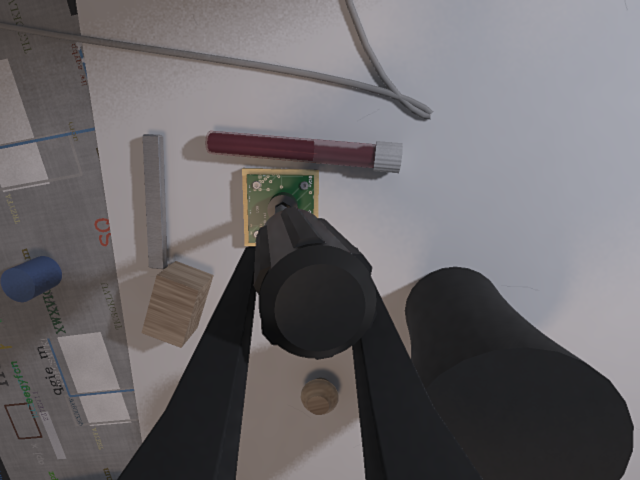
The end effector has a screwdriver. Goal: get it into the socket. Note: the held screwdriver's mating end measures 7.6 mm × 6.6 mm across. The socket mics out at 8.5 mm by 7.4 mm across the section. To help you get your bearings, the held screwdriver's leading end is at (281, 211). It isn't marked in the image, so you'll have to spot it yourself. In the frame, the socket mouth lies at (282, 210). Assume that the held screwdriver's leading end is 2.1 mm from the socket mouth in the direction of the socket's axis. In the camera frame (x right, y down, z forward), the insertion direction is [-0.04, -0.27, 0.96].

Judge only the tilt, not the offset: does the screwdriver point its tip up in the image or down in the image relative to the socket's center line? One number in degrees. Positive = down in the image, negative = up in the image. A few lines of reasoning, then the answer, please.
Tip at (281, 211)
50 mm back along its center line: (287, 225)
If it were straight, that would be at (275, 235)
The difference has a component of 9.7 px up in the image
At about 2.27 px/mm, that's 9.7 / 2.27 = 4.3 mm
Its rear end leans asin(4.3 / 50) = 5° that way, so its tip points down in the image
=> 5
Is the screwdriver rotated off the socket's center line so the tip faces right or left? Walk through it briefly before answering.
Tip at (281, 211)
50 mm back along its center line: (287, 225)
If it were straight, that would be at (275, 235)
The difference has a component of 11.8 px right
At about 2.35 px/mm, that's 11.8 / 2.35 = 5.0 mm
Its rear end leans asin(5.0 / 50) = 6° that way, so its tip points left
=> left
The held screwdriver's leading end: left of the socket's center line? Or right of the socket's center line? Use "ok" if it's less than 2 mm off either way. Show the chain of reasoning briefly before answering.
Tip at (281, 211), socket at (282, 210)
Gap along the axis ≈ 2.1 mm
Pushed straight in, it lands at (281, 210)
Its miss has a component of 1.4 px left
Scale that way ≈ 1.84 px/mm
Offset = 1.4 / 1.84 = 0.8 mm
=> ok
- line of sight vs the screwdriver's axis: 8°
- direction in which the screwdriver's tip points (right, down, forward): [-0.14, -0.19, 0.97]
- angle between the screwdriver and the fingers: 26°
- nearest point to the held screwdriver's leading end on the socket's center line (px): (282, 211)
